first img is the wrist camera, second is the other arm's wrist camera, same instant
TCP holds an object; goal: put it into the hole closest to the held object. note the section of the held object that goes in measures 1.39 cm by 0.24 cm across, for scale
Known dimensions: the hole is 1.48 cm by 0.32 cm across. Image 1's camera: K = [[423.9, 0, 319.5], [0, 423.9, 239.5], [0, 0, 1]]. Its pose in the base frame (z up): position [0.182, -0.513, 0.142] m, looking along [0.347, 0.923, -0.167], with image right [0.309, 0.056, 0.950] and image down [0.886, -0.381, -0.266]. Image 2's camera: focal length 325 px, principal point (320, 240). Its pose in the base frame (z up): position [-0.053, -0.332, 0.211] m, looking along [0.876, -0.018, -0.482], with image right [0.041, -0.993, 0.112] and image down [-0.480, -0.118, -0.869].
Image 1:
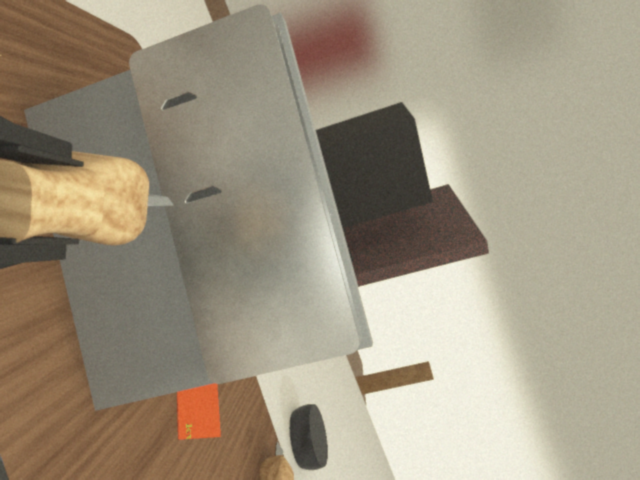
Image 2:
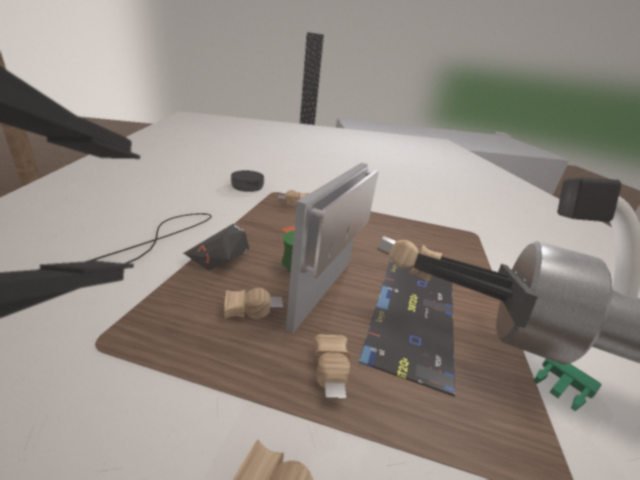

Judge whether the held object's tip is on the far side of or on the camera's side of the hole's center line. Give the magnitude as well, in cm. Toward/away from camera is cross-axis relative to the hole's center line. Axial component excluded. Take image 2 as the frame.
Far side, 0.5 cm
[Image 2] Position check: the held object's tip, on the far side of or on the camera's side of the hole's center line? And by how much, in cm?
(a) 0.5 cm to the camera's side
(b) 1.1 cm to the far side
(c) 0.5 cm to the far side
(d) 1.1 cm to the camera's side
c
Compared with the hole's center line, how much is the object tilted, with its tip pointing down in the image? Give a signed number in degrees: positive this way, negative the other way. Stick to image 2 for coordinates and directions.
-7
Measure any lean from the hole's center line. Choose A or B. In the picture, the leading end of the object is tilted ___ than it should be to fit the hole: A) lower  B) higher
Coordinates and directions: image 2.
B
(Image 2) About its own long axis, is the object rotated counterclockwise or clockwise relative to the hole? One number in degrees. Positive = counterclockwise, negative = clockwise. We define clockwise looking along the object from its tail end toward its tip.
-25
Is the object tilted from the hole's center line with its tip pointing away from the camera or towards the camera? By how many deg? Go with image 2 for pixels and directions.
Towards, 7°
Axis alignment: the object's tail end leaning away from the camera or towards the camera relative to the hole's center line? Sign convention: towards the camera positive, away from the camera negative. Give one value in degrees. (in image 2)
-7
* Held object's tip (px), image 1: (155, 198)
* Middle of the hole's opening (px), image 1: (202, 193)
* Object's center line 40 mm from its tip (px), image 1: (31, 197)
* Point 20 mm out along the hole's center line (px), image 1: (175, 186)
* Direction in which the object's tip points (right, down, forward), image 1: [0.32, -0.08, 0.95]
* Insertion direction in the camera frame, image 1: [0.17, 0.01, 0.98]
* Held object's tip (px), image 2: (379, 242)
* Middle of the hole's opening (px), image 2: (347, 232)
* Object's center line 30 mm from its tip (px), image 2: (411, 257)
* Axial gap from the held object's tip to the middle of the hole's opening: 3.0 cm
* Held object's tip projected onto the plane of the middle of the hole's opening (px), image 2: (348, 232)
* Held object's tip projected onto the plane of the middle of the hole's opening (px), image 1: (200, 206)
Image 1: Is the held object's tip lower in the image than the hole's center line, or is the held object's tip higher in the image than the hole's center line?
Lower
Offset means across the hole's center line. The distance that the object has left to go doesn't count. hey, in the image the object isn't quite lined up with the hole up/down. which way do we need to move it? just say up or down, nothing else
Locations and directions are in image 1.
up
